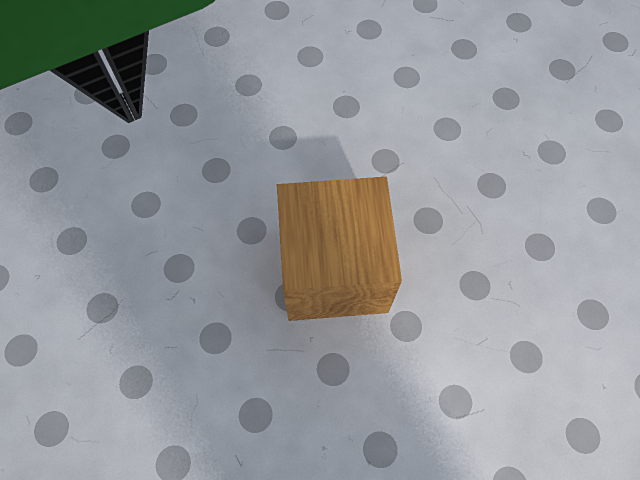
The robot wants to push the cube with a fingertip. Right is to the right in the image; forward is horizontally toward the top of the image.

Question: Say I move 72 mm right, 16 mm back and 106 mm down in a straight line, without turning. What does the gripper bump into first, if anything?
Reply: The cube
